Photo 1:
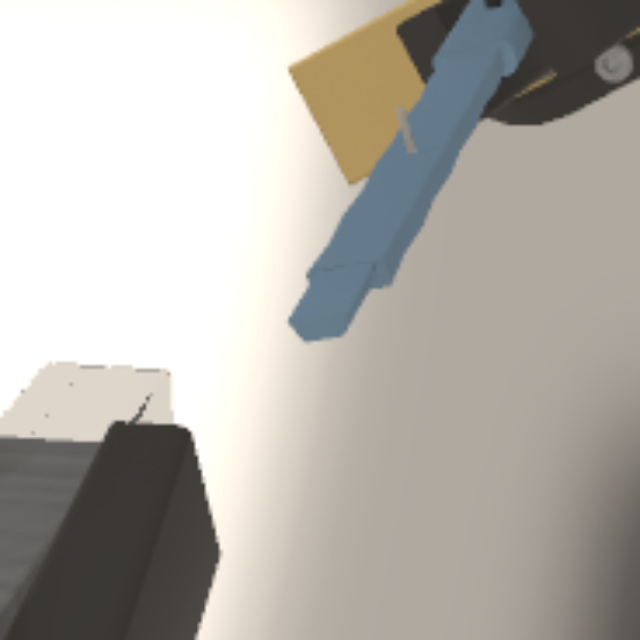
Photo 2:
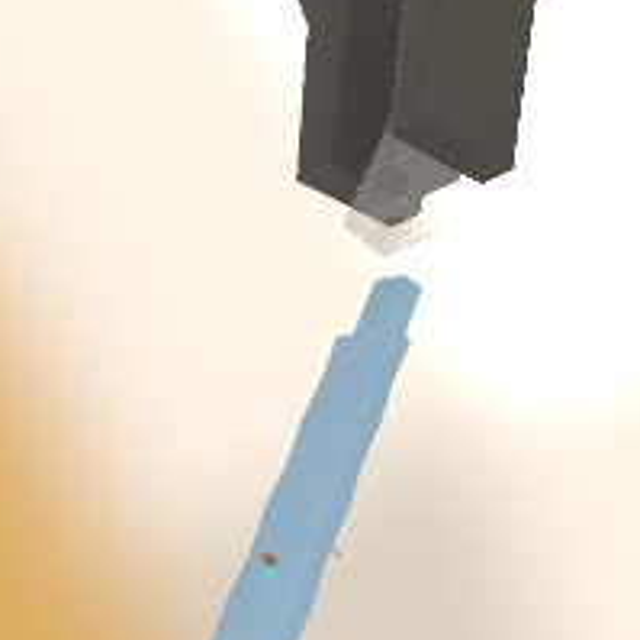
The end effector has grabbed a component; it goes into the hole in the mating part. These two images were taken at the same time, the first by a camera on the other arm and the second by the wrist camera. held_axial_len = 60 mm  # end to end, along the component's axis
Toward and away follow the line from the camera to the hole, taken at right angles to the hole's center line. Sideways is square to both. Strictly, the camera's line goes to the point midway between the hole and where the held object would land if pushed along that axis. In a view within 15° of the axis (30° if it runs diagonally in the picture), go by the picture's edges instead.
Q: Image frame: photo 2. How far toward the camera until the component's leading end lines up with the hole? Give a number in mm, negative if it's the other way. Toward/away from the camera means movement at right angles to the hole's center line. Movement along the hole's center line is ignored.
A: -8

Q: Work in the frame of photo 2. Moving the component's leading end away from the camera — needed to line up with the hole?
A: yes

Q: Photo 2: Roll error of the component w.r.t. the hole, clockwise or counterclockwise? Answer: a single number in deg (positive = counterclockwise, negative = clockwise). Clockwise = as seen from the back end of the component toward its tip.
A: -14.4

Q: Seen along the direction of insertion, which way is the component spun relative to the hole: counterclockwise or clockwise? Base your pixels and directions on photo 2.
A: It's spun clockwise.
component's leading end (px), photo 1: [320, 327]
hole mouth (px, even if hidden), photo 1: [112, 400]
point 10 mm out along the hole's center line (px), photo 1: [184, 302]
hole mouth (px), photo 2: [390, 229]
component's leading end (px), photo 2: [395, 284]
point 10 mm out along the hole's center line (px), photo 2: [355, 315]
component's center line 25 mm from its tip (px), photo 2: [287, 558]
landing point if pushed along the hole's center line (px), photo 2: [436, 180]
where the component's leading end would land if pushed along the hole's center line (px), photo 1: [250, 446]

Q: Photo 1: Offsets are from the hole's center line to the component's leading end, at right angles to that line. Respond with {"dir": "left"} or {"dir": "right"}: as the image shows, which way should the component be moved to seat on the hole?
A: {"dir": "left"}

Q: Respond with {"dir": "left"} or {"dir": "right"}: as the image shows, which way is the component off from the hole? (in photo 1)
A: {"dir": "right"}
